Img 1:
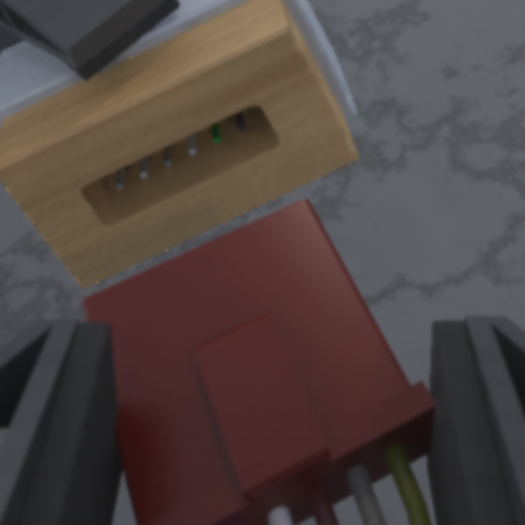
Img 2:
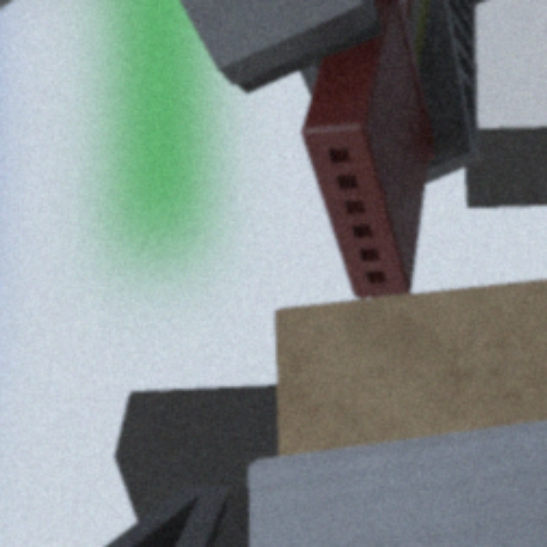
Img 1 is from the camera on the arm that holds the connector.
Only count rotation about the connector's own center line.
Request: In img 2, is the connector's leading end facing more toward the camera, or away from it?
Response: toward
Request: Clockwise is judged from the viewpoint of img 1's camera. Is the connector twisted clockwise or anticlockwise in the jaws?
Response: anticlockwise
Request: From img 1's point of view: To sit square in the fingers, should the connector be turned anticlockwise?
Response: no
